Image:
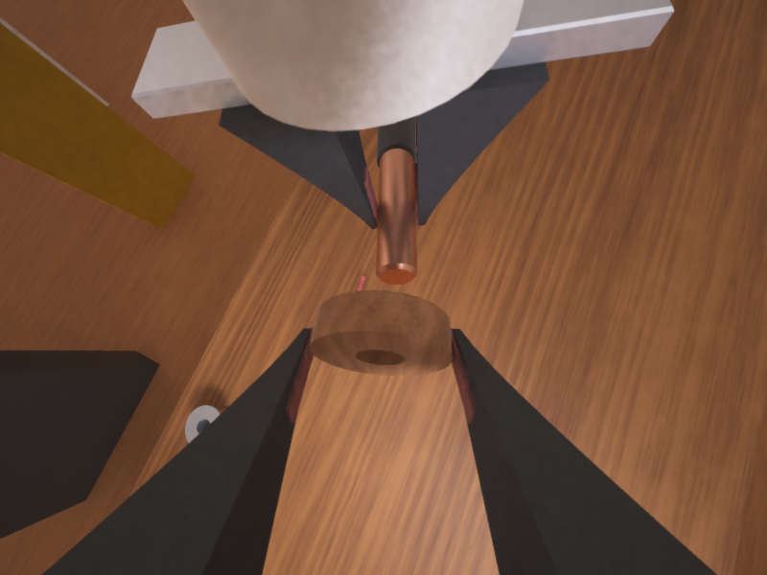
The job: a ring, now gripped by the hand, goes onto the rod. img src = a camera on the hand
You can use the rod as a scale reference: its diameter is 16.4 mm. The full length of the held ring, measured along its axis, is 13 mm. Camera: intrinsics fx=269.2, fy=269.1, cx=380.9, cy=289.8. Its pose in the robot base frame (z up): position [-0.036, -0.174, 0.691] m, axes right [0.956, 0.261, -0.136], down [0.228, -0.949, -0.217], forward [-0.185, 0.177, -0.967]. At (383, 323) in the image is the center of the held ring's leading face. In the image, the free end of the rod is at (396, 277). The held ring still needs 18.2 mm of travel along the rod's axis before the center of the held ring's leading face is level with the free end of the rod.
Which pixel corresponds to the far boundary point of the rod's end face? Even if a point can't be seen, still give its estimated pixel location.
(396, 284)
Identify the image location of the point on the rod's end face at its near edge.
(396, 268)
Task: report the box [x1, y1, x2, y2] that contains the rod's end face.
[379, 268, 413, 284]
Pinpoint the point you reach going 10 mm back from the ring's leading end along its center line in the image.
(380, 349)
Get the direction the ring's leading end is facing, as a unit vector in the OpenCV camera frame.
[0.08, -0.86, 0.51]
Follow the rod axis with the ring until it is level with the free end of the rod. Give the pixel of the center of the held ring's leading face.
(384, 279)
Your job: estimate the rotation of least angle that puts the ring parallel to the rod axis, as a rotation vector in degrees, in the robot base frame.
[6, 2, 3]
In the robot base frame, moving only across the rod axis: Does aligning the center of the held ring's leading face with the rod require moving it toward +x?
yes
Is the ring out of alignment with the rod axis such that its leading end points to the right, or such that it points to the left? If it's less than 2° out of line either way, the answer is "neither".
right
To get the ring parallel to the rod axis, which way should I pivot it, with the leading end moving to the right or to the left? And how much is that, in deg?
left, 3.3°
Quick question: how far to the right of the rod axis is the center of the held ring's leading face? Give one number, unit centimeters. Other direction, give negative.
-0.48
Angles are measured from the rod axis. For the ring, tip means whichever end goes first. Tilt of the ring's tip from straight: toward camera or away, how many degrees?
Away, 6.2°
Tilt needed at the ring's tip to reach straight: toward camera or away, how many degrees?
Toward, 6.2°
